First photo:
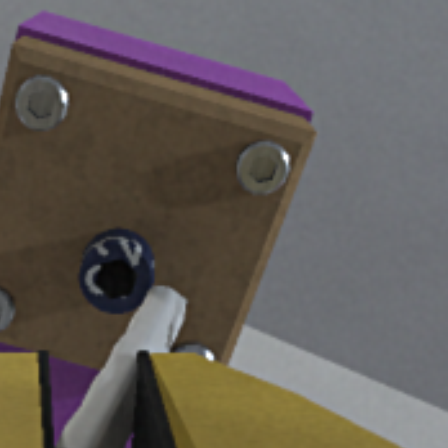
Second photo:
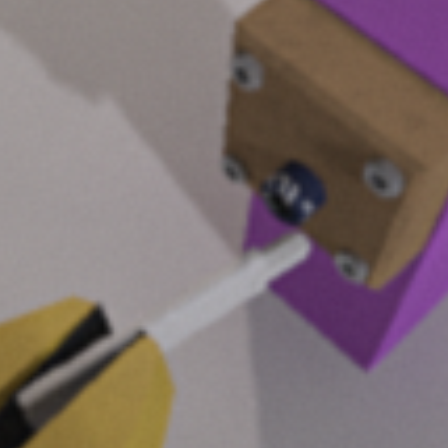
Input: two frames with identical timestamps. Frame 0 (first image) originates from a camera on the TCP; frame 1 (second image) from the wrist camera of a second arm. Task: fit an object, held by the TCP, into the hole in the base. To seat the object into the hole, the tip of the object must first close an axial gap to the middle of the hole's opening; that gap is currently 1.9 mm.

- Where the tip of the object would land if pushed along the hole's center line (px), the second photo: (311, 233)
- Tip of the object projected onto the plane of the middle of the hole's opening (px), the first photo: (169, 299)
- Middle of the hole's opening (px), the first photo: (116, 279)

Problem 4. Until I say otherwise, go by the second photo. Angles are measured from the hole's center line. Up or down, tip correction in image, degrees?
Up 9°

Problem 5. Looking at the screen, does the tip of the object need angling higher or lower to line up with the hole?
Higher

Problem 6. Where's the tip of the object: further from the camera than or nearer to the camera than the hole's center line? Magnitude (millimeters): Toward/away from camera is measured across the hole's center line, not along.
1.7 mm nearer

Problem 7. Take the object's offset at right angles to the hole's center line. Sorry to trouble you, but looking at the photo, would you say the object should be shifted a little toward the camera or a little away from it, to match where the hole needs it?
away
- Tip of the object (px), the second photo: (303, 240)

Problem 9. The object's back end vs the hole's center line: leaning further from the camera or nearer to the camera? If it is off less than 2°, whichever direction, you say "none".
Further

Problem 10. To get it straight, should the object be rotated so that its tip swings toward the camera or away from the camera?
Away from the camera
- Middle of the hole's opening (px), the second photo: (279, 205)
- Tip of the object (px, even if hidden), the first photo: (169, 303)
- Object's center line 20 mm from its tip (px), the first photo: (142, 355)
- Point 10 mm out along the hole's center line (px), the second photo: (239, 240)

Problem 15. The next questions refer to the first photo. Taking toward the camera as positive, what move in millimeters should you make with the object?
2.6 mm

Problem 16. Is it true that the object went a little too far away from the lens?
Yes
